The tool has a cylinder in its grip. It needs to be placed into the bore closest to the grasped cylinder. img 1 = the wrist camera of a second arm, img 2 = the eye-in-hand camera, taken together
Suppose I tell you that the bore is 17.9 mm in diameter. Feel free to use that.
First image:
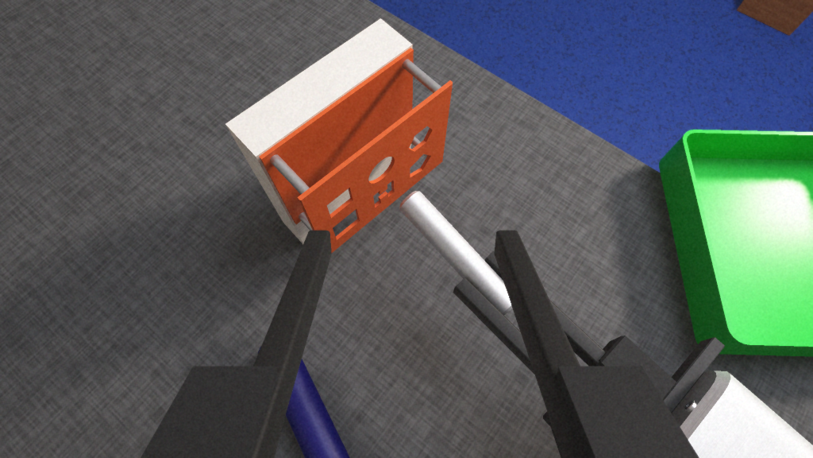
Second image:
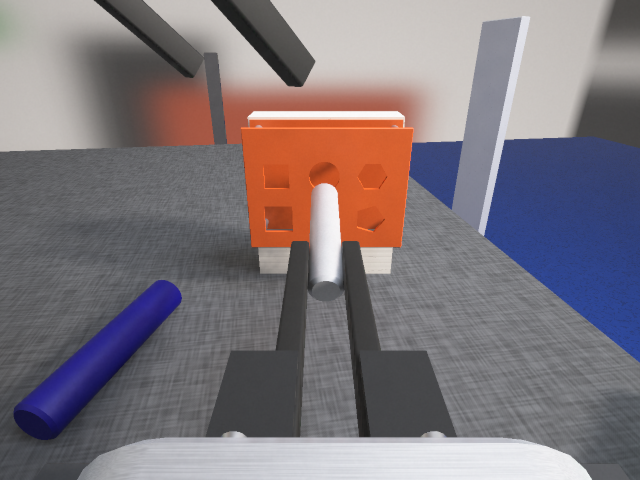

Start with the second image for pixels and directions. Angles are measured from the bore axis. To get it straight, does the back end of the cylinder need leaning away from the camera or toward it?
Toward the camera

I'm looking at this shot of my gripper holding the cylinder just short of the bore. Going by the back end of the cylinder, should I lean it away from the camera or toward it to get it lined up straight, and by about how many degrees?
Toward the camera, 10°

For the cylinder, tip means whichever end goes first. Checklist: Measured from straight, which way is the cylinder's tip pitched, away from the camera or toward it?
The tip is pitched 10° toward the camera.

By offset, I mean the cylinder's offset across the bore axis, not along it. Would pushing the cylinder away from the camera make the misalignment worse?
Yes

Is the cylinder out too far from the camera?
Yes

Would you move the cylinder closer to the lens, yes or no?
Yes
